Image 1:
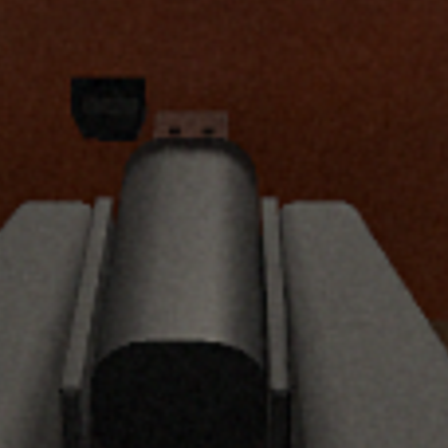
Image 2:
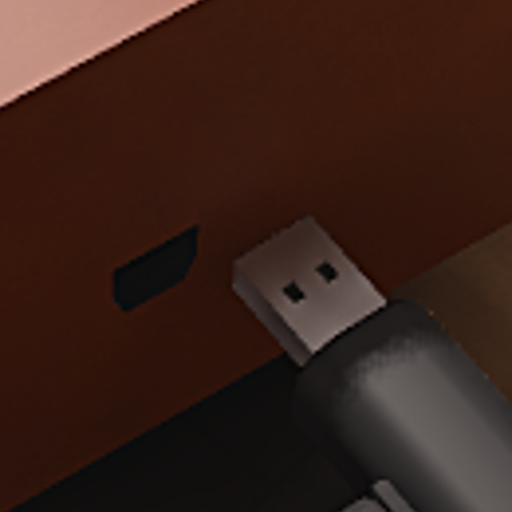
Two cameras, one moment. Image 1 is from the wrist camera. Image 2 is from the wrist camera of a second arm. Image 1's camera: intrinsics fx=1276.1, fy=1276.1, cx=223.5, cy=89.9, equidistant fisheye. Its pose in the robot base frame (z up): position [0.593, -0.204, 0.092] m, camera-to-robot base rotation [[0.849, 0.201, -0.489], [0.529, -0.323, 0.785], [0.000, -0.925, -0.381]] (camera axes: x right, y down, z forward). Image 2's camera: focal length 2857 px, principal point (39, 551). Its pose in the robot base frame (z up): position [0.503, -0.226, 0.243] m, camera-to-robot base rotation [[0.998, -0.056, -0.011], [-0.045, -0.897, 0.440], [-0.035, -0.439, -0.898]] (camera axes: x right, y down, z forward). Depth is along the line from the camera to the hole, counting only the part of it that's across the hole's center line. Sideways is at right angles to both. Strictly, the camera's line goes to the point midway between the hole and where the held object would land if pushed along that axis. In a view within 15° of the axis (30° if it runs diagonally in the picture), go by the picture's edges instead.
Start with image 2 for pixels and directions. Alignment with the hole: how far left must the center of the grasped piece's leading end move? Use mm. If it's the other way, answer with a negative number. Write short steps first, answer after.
Tip at (268, 258), hole at (154, 272)
Gap along the axis ≈ 3.0 mm
Pushed straight in, it lands at (249, 234)
Its miss has a component of 98.4 px right
Scale that way ≈ 11.66 px/mm
Offset = 98.4 / 11.66 = 8.4 mm
Final answer: 8.4

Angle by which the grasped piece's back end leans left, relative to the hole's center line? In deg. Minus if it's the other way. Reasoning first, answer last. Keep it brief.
Tip at (268, 258)
20 mm back along its center line: (411, 423)
If it were straight, that would be at (402, 428)
The difference has a component of 9.9 px right
At about 12.02 px/mm, that's 9.9 / 12.02 = 0.8 mm
Its back end leans asin(0.8 / 20) = 2° that way, so its tip points left
Final answer: -2

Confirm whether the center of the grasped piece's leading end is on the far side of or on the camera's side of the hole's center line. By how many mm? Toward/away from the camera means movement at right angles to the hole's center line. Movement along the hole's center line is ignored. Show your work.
Image 2: tip at (268, 258), hole at (154, 272)
Image 1: tip at (192, 140), hole at (108, 108)
Let g be the gap along the axis, d the offset away from image 2's camera, and s the offset to the right in image 2
s ≈ 8.4 mm
In image 2 it looks 5.1 mm out along the axis: 0.9 g + 0.44 d - 0.01 s = 5.1
In image 1 it looks 10.1 mm across the axis (right is positive): 0.62 d + 0.79 s = 10.1
Solving: g = 3.0 mm, d = 5.6 mm
Final answer: 5.6 mm to the far side

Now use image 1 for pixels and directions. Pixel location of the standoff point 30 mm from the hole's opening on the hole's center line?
(68, 235)

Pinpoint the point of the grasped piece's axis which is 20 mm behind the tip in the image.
(188, 225)

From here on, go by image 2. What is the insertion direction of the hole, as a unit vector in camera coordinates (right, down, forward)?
[-0.53, -0.75, 0.39]

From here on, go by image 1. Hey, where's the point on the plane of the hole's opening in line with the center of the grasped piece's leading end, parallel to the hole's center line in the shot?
(194, 129)

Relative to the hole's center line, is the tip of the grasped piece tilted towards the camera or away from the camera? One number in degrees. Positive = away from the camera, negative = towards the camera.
1
